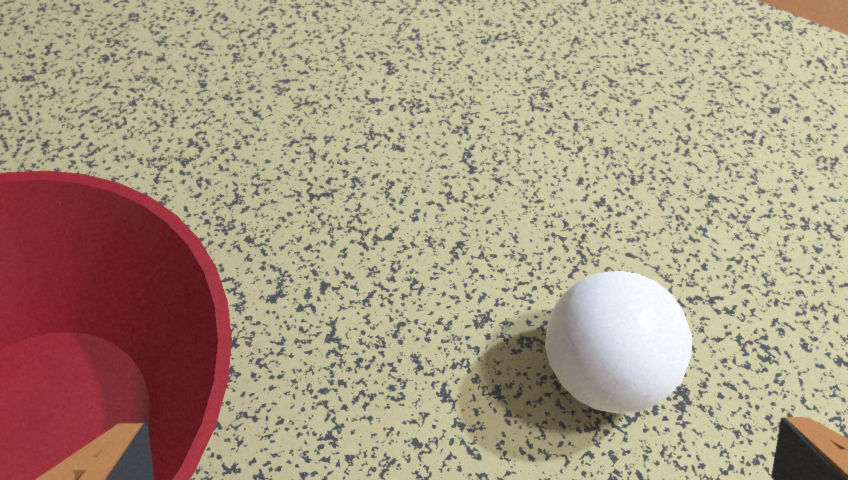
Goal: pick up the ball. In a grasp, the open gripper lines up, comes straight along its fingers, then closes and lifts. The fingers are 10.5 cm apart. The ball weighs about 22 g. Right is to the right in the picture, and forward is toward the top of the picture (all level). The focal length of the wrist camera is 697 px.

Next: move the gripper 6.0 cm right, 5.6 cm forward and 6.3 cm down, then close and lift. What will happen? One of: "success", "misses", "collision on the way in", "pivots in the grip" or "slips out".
success
